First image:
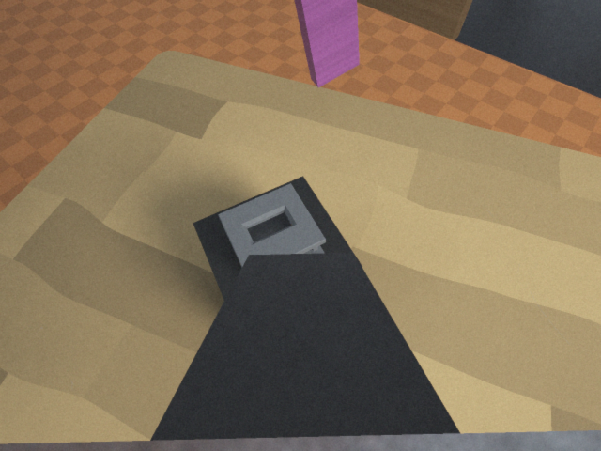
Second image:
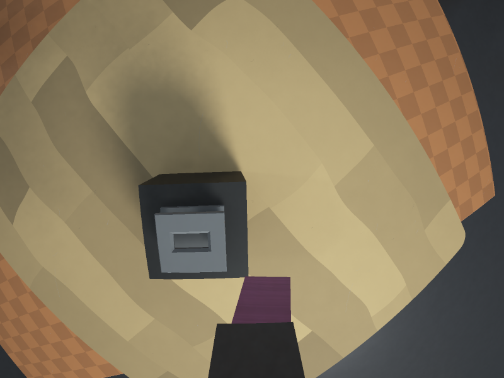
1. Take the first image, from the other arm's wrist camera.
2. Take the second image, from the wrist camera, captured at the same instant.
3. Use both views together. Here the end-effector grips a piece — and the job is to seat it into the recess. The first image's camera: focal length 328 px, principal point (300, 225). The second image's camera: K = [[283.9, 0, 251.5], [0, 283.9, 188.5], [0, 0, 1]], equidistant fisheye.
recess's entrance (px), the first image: (268, 224)
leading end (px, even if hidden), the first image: (335, 73)
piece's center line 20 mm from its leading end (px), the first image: (328, 20)
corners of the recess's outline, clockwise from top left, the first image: (245, 225), (283, 208), (292, 223), (253, 240)
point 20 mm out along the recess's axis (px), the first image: (264, 202)
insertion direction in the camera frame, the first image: [0.02, 0.49, 0.87]
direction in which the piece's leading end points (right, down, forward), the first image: [0.19, 0.38, 0.90]
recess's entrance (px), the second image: (190, 242)
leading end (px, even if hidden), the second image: (267, 282)
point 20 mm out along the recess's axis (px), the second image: (186, 254)
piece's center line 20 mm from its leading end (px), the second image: (263, 312)
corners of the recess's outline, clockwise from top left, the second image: (172, 234), (207, 233), (208, 249), (174, 249)
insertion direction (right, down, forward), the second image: [-0.09, -0.17, 0.98]
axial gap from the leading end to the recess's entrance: 68 mm
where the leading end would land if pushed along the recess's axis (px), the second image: (251, 228)
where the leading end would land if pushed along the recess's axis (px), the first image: (326, 185)
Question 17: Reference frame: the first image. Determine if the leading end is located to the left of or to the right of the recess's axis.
right
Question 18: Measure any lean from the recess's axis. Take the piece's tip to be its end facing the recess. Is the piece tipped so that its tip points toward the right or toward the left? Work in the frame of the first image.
Its tip points toward the right.
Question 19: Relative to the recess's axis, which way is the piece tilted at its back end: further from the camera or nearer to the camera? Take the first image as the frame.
nearer
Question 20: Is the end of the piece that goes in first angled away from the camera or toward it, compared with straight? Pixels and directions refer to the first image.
away
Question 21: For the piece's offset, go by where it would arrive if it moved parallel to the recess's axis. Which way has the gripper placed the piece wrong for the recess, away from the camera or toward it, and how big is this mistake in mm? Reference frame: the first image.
Away from the camera, 22 mm.
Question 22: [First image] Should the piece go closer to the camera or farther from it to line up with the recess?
Closer
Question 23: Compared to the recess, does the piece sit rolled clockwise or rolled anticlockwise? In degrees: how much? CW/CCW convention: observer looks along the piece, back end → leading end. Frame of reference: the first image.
0°
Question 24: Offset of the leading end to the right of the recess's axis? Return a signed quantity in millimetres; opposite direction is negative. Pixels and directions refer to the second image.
+37
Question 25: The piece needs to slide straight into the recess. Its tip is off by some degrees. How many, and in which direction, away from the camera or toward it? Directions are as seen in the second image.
2 degrees, toward the camera.
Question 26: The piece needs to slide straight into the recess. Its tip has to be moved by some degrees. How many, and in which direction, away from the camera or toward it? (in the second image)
2 degrees, away from the camera.
